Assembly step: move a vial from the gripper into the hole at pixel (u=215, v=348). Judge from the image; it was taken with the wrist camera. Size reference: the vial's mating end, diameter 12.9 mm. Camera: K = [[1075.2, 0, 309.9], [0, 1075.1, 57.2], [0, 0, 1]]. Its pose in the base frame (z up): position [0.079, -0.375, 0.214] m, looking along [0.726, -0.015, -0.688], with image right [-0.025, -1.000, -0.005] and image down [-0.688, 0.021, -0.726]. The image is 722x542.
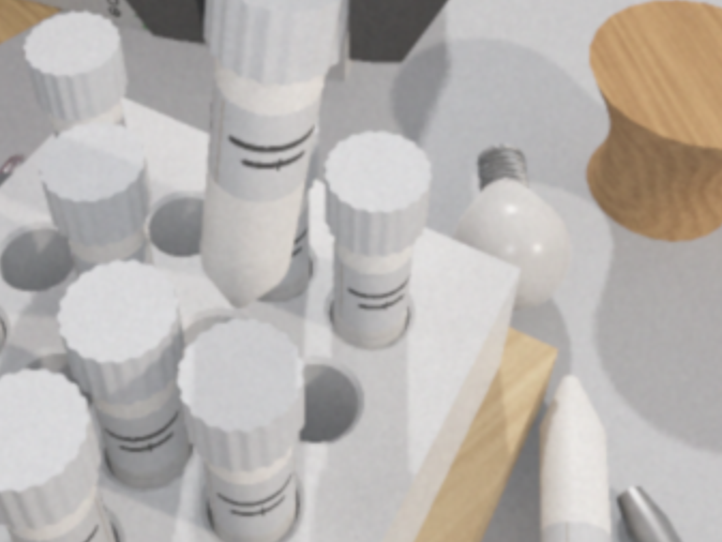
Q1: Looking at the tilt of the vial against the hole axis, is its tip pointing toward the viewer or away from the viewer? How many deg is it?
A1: Away, 3°
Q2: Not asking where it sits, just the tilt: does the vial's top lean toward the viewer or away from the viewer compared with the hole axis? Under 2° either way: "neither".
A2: Toward
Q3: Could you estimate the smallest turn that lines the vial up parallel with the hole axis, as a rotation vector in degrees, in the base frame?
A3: [-7, 2, 0]
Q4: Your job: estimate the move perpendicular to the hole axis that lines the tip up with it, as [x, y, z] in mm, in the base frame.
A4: [6.3, 5.4, 0.0]
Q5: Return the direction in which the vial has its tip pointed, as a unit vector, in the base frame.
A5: [0.04, 0.12, -0.99]
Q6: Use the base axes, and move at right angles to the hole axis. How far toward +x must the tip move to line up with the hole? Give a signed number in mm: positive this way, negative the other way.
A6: +6.3
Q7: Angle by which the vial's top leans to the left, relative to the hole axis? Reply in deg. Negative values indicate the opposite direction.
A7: -7
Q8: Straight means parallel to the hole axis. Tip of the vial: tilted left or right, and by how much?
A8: Left by 7°
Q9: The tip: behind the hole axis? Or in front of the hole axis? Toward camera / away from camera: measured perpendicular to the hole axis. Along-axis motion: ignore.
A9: In front
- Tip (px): [239, 299]
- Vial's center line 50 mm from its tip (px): [269, 72]
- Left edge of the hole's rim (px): [173, 353]
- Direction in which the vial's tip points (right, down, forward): [-0.12, 0.70, 0.71]
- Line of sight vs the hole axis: 32°
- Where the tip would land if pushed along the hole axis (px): [246, 380]
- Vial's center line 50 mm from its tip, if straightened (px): [217, 59]
